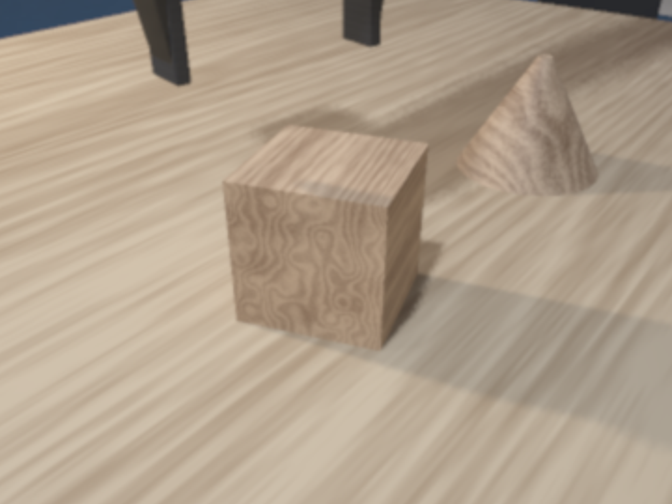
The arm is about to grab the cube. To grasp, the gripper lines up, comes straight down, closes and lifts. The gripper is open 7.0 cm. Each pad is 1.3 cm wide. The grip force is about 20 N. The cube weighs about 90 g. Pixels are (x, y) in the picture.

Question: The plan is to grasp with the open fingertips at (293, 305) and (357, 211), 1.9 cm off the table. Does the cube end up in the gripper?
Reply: Yes.
